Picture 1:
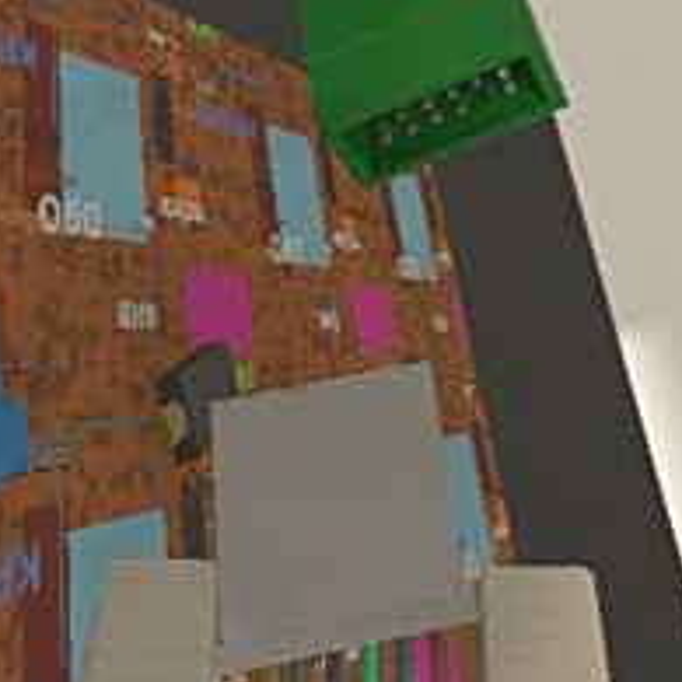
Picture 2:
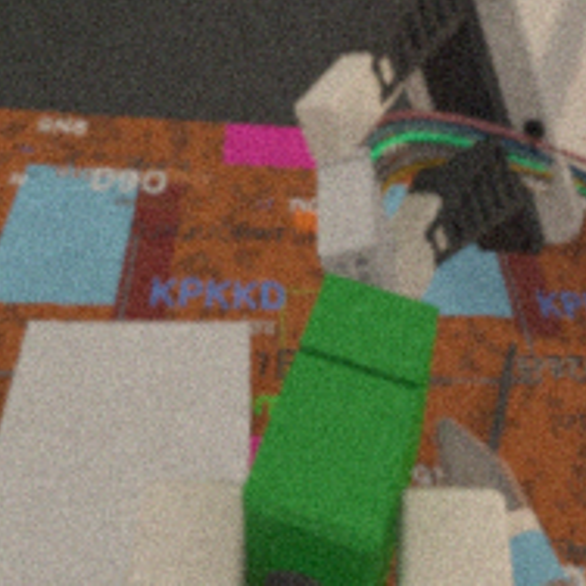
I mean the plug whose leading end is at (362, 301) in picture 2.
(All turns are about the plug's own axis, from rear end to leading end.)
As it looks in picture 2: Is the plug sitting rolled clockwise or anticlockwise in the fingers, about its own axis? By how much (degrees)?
clockwise, 4°
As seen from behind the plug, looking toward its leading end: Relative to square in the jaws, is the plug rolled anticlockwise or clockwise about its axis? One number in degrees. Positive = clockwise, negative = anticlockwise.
-4
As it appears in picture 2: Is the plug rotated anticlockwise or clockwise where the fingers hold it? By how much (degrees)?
clockwise, 4°
